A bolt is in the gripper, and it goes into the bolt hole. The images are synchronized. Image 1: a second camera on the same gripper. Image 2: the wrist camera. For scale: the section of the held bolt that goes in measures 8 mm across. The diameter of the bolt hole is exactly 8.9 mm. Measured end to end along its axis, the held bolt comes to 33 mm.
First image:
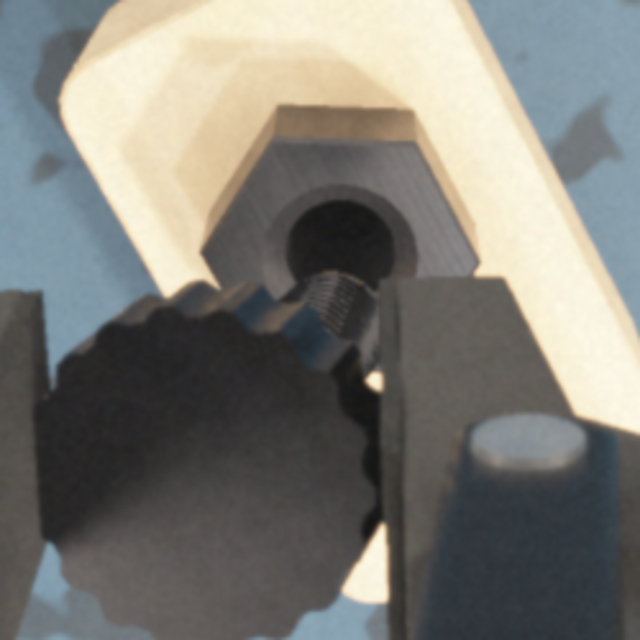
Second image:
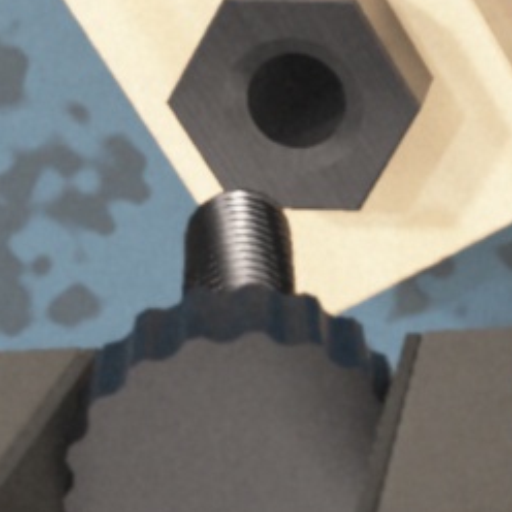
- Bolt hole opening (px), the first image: [340, 259]
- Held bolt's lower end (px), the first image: [333, 327]
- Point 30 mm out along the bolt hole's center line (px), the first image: [335, 402]
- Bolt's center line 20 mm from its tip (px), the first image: [259, 411]
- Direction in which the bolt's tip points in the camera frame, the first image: [0.22, -0.21, 0.95]
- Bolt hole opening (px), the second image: [292, 106]
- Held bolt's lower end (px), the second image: [238, 235]
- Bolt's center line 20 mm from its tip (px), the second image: [240, 368]
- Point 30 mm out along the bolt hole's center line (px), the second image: [215, 221]
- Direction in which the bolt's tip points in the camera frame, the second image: [-0.21, -0.37, 0.91]
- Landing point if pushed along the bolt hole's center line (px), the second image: [297, 140]
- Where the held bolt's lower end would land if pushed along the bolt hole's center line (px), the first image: [338, 221]

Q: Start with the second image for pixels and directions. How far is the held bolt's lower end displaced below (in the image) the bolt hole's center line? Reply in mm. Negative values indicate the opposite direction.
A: 3.1

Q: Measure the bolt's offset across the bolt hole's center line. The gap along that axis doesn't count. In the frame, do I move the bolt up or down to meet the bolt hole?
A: up

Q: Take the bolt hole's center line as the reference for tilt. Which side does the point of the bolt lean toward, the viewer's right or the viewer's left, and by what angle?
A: The viewer's left, 12°

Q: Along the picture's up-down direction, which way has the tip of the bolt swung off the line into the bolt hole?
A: Upward

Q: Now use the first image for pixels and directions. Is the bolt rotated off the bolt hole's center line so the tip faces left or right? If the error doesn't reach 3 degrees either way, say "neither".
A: Right
